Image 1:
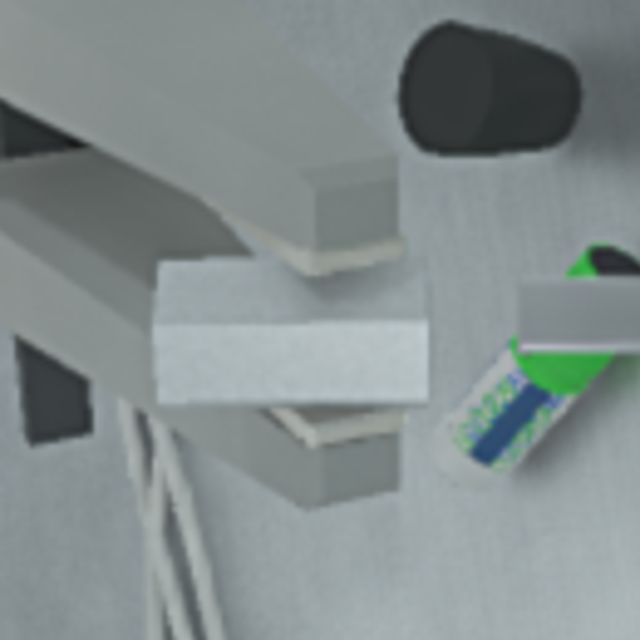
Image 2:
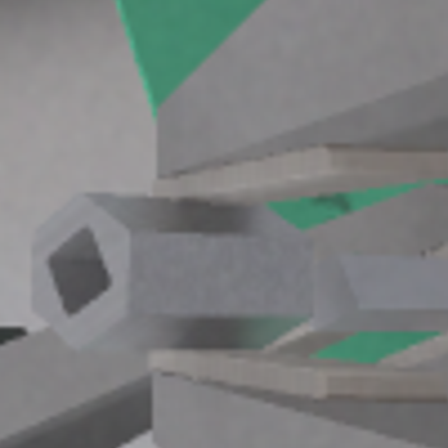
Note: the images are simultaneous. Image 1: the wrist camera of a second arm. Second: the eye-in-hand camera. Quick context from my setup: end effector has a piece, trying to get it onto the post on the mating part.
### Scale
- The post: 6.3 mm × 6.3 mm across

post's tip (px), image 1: (519, 316)
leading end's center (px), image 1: (428, 334)
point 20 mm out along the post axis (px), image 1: (299, 318)
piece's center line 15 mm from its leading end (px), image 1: (265, 335)
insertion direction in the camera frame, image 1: [0.99, -0.01, -0.11]
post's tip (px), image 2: (323, 292)
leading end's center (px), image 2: (262, 277)
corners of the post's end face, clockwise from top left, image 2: (290, 278), (336, 251), (359, 307), (311, 332)
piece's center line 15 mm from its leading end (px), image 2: (152, 273)
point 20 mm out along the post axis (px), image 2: (182, 288)
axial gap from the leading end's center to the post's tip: 8 mm
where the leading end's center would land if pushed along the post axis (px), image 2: (317, 279)
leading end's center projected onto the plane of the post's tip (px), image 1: (519, 333)
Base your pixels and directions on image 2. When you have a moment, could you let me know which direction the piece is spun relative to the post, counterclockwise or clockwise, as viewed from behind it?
Counterclockwise
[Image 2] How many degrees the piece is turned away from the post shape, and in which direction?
3° counterclockwise
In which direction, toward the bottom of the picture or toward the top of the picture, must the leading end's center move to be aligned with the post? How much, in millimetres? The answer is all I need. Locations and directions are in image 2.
1 mm down
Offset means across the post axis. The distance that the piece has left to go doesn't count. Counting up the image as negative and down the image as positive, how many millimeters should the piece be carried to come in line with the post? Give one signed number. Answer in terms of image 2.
+1 mm
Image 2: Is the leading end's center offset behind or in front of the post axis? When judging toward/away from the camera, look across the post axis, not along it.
behind
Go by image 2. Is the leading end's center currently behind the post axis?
yes
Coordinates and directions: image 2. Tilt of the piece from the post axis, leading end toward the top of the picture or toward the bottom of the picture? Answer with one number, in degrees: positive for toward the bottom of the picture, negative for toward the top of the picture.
0
